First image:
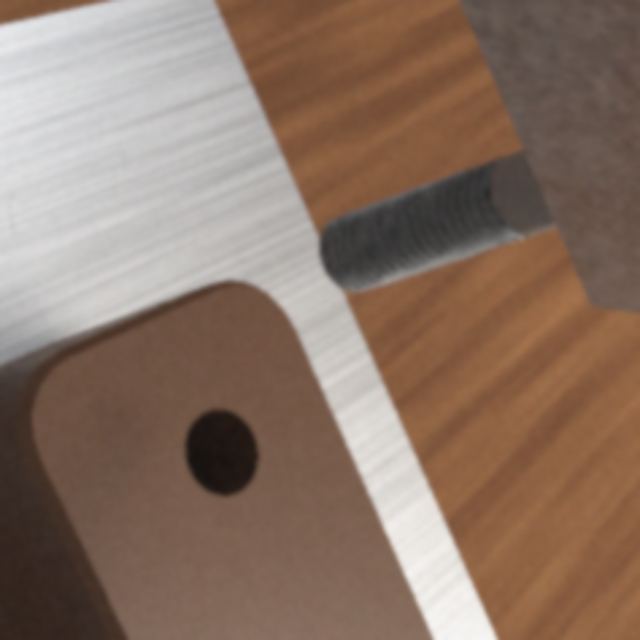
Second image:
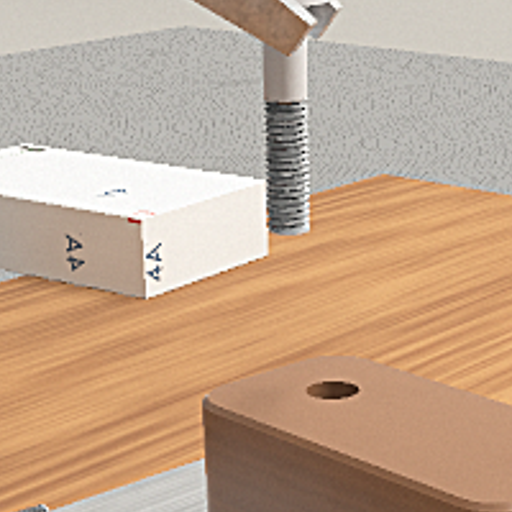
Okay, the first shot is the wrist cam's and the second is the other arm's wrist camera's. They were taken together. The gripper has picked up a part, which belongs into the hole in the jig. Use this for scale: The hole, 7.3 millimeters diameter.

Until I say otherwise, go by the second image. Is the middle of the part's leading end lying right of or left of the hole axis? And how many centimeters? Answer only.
Left, 0.54 cm
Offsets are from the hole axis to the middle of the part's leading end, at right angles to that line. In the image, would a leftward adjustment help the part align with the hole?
No
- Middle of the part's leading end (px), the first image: (346, 255)
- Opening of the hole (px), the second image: (332, 390)
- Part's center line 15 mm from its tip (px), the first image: (490, 205)
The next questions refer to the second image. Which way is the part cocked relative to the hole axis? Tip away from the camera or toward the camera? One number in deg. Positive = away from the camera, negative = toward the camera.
0
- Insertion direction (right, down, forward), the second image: [0.01, 0.92, 0.40]
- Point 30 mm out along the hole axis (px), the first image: (481, 383)
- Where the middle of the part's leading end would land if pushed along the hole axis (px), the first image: (191, 311)
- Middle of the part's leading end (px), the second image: (288, 230)
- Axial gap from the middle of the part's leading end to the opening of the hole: 1.95 cm
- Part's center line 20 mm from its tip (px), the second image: (285, 81)
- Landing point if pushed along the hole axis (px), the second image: (292, 365)
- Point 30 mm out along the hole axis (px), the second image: (328, 169)
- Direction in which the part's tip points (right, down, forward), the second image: [0.00, 0.92, 0.40]
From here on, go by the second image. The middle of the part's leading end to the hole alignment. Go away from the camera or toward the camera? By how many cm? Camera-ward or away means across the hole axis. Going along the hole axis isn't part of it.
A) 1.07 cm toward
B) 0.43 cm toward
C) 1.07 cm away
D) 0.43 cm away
A
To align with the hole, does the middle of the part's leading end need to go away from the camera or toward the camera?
Toward
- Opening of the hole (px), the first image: (222, 452)
